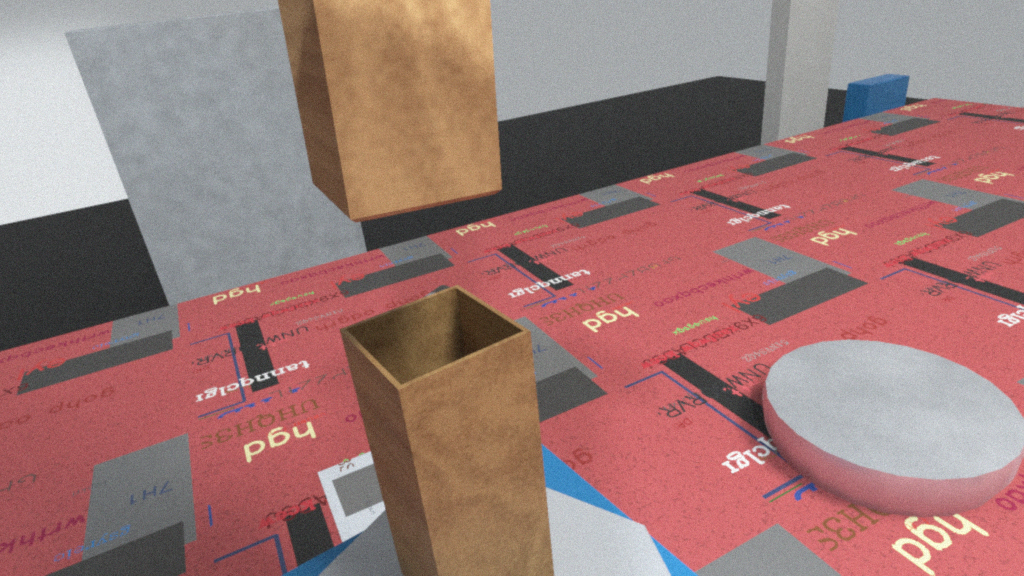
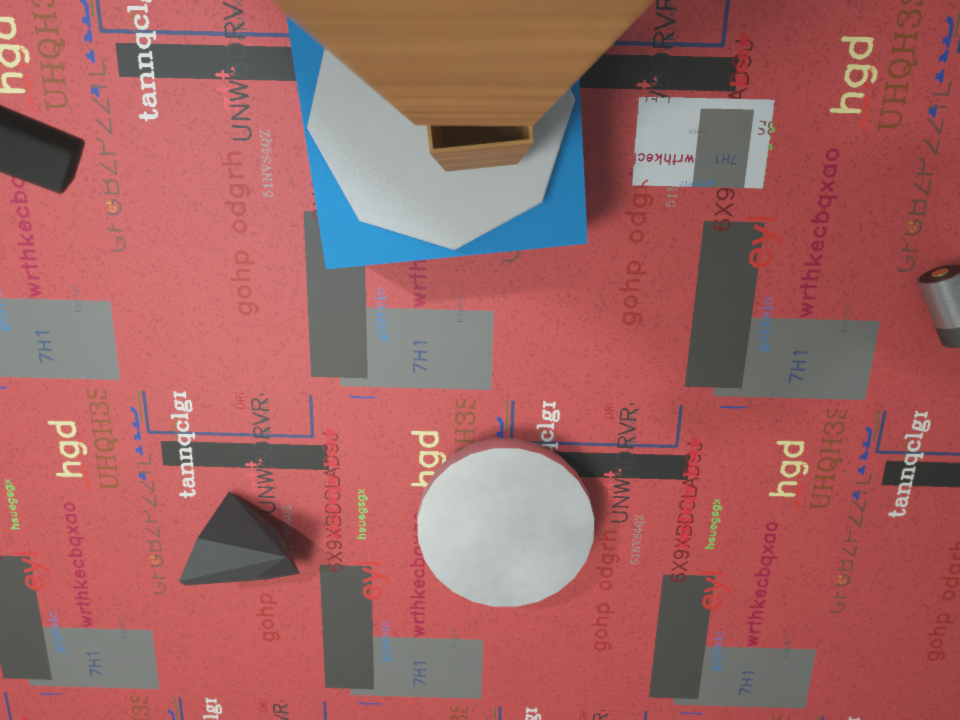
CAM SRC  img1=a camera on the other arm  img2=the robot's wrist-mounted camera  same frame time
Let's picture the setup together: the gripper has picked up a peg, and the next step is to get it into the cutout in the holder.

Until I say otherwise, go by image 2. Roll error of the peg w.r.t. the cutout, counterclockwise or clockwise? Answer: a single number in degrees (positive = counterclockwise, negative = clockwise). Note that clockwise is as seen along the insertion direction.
-6

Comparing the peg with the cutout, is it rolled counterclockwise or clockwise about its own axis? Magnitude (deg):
clockwise, 6°

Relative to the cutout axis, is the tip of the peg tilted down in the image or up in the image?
up

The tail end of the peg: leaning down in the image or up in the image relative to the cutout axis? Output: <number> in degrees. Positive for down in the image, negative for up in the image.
3

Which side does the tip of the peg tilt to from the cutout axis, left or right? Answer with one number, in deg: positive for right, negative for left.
0

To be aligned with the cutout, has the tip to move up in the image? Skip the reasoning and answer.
no

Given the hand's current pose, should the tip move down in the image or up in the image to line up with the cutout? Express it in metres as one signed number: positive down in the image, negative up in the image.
0.0010

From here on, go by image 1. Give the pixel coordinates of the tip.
(403, 191)

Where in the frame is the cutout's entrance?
(431, 330)

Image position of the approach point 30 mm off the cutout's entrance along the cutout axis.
(413, 224)

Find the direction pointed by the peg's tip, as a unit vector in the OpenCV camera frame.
[0.05, 0.91, 0.42]

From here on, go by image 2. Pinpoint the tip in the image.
(474, 61)

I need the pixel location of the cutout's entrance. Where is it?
(476, 92)

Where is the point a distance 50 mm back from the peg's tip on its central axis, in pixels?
(472, 14)

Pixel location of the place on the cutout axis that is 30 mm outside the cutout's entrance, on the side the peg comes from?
(475, 72)

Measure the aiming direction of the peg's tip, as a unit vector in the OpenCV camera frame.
[0.01, -0.29, 0.96]

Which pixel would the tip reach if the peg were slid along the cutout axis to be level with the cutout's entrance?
(475, 89)

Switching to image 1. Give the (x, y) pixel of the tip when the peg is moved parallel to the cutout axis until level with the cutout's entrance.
(429, 331)

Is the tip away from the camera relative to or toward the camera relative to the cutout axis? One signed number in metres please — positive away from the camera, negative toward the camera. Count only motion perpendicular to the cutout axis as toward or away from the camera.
-0.0005
